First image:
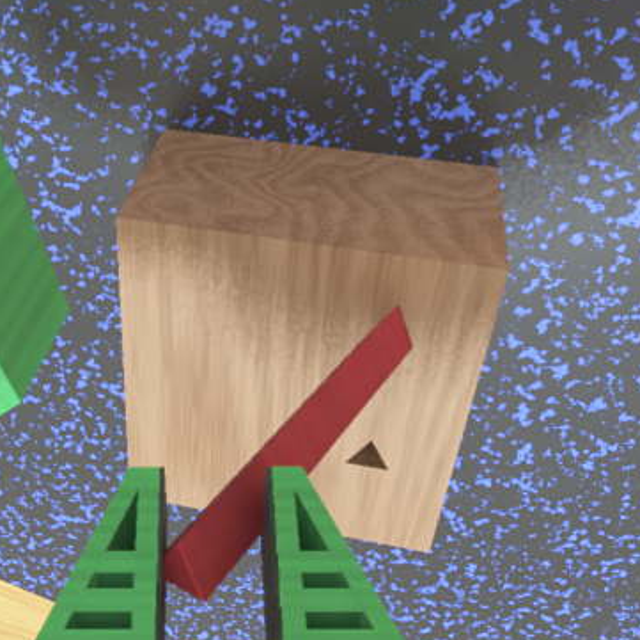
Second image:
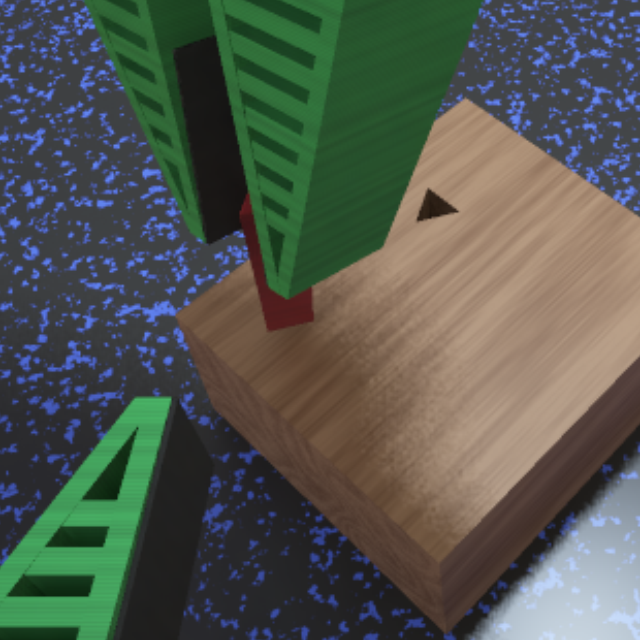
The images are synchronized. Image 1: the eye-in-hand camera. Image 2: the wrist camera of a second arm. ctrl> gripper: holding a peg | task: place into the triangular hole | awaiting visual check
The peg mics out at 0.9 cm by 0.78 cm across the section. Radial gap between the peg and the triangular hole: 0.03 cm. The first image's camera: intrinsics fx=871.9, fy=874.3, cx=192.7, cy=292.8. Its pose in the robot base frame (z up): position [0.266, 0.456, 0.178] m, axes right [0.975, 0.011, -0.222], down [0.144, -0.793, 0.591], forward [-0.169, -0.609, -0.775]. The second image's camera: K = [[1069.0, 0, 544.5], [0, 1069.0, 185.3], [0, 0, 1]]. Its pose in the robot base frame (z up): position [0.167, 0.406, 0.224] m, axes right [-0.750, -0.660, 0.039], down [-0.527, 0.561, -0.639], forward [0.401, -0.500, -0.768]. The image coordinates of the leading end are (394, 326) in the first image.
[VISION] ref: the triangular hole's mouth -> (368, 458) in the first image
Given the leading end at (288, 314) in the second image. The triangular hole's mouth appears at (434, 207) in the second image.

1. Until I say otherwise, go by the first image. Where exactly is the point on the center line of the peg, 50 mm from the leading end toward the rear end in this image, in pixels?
(273, 462)
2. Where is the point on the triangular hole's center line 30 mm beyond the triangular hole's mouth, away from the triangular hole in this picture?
(358, 569)
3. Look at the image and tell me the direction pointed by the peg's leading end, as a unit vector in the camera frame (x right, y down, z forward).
[0.54, -0.38, 0.75]
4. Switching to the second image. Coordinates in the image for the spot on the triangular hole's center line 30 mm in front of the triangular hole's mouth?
(428, 112)
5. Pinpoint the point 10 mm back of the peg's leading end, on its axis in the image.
(286, 302)
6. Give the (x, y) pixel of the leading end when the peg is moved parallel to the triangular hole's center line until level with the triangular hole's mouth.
(290, 323)
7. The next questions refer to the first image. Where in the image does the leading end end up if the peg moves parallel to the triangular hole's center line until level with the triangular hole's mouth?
(395, 316)
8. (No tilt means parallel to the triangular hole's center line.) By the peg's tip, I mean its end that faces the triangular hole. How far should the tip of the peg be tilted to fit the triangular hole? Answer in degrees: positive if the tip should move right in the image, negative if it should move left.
-19°
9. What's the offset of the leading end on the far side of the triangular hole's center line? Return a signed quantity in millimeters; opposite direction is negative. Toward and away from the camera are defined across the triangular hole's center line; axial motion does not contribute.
-40.7
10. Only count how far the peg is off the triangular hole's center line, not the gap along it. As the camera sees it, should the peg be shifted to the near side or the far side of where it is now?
the far side
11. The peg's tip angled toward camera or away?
away
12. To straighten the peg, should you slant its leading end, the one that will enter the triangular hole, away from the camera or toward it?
toward
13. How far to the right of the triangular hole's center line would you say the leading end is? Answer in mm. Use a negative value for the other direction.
+3.2
